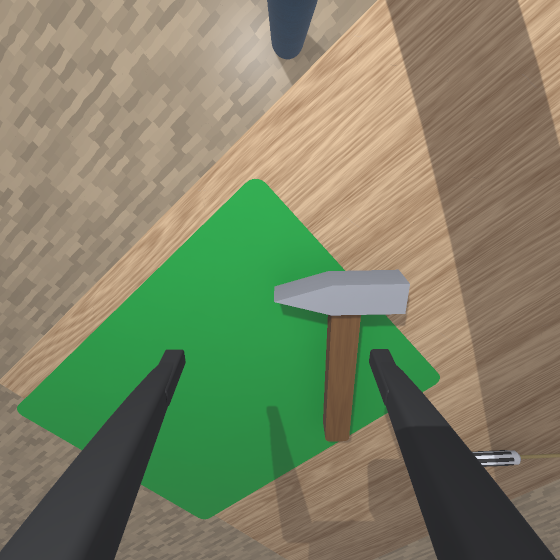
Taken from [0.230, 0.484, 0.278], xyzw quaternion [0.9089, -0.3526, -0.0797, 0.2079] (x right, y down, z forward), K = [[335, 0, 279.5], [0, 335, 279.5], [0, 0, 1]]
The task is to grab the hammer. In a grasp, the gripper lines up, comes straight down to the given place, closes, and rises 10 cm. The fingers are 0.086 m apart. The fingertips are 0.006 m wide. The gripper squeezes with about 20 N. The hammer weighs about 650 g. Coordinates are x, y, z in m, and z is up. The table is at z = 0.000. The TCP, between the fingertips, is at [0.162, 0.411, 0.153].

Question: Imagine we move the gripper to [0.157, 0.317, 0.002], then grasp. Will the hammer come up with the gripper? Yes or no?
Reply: Yes
